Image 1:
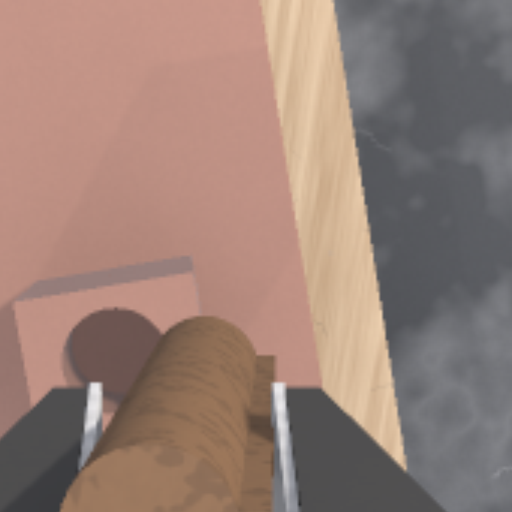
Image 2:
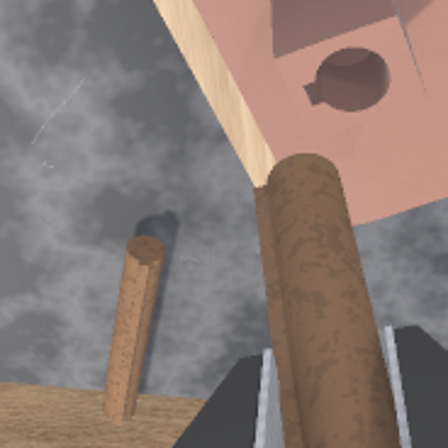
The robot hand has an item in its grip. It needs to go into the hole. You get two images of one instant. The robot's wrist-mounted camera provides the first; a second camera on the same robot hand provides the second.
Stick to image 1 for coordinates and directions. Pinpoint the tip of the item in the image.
(204, 369)
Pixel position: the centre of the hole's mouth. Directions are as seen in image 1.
(115, 361)
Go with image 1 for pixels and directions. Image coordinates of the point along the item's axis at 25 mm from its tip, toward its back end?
(189, 412)
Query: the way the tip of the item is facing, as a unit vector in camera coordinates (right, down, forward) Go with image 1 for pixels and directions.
[0.06, -0.11, 0.99]
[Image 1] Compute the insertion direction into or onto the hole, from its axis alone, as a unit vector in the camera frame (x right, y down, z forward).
[0.00, -0.11, 0.99]
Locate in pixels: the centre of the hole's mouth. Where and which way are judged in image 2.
(352, 80)
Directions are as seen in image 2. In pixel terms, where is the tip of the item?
(303, 183)
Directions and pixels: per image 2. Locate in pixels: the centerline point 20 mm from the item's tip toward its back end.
(320, 276)
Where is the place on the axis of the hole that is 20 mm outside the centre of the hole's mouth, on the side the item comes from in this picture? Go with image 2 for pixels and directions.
(366, 149)
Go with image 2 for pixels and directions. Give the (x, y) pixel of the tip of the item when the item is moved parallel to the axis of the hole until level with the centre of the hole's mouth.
(296, 103)
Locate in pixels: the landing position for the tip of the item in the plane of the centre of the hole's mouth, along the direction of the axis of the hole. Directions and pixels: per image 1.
(202, 341)
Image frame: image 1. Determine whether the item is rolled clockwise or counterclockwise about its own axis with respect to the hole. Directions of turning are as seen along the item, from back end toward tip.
Clockwise
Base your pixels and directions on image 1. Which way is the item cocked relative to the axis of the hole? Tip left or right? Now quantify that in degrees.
3° right
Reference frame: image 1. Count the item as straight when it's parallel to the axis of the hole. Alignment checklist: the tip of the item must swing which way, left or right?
left
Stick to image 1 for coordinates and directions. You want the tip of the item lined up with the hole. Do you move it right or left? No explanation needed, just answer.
Left
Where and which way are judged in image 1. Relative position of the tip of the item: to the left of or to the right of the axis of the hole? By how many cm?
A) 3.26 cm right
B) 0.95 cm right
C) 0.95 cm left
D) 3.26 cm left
B
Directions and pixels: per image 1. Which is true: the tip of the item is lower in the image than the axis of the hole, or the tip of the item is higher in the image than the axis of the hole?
Higher
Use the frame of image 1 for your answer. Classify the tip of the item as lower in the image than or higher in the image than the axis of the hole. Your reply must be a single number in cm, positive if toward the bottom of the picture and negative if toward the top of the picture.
-0.22
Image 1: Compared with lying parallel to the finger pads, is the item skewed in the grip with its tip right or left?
Right
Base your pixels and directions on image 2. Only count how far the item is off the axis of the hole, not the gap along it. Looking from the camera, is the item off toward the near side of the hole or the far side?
Far side
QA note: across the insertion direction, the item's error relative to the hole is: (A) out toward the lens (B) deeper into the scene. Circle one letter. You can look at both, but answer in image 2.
B
